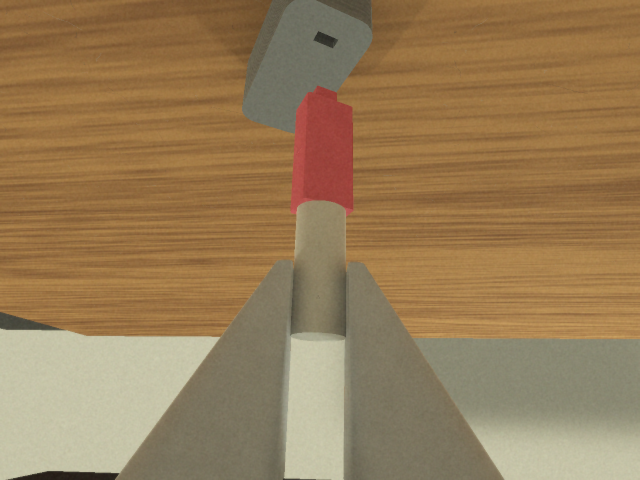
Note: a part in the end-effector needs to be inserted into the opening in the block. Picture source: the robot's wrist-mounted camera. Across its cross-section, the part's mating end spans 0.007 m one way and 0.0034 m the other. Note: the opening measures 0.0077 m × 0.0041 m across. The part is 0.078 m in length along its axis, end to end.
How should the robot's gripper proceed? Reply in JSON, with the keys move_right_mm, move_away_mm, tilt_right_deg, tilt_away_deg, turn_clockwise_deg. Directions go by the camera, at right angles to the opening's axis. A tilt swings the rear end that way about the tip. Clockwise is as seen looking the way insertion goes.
{"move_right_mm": -0.2, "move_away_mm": 0.0, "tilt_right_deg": 0, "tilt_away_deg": 0, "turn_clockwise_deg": 0}
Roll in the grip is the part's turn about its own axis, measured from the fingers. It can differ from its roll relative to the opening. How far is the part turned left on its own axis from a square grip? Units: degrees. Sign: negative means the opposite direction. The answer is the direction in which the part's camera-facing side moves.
-24.8
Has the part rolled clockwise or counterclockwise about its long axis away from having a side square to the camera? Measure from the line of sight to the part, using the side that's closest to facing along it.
clockwise
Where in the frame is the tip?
[324, 92]
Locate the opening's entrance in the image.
[325, 40]
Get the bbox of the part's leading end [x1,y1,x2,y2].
[312, 85, 336, 98]
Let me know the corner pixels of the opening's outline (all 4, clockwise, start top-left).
[318, 31], [338, 39], [333, 48], [313, 40]
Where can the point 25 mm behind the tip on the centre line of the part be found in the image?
[323, 157]
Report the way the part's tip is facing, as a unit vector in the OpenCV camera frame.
[0.03, -0.92, 0.39]
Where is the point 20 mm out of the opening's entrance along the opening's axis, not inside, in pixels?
[324, 85]
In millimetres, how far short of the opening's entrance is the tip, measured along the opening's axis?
23 mm
